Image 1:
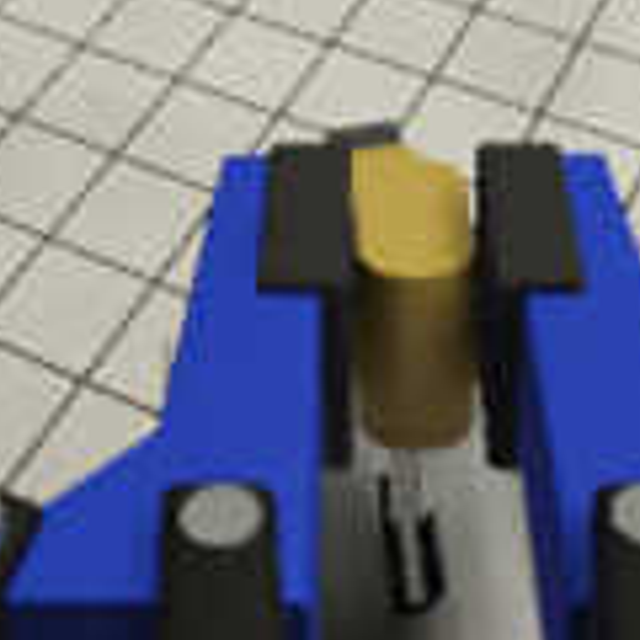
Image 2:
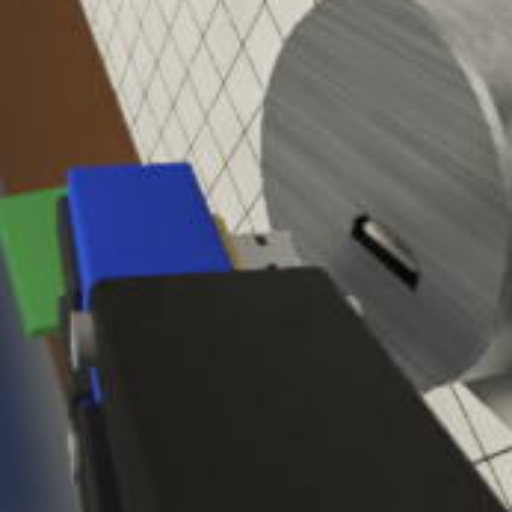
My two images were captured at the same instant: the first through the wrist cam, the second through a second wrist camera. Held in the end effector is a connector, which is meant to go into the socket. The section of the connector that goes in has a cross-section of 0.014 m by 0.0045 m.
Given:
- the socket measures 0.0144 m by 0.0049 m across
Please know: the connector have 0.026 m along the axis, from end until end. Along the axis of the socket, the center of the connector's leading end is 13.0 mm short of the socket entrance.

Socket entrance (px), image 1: [410, 541]
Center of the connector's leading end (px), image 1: [413, 461]
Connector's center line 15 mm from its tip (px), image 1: [414, 325]
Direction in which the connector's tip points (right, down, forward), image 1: [0.02, 0.91, 0.42]
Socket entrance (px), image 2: [384, 247]
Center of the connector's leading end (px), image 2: [296, 266]
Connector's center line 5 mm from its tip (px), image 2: [258, 268]
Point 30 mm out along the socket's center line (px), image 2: [177, 291]
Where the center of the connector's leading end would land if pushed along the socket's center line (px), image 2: [384, 247]
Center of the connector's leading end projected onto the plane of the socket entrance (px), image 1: [411, 541]
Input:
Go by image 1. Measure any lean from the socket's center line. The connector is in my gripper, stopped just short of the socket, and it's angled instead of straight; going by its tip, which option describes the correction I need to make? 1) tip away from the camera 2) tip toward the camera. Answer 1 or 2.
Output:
1
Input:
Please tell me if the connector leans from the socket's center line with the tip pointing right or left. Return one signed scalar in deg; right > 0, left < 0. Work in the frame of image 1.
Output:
1
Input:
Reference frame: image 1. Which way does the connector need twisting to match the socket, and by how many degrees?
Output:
Counterclockwise, 5°
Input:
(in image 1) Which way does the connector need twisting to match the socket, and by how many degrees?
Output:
Counterclockwise, 5°
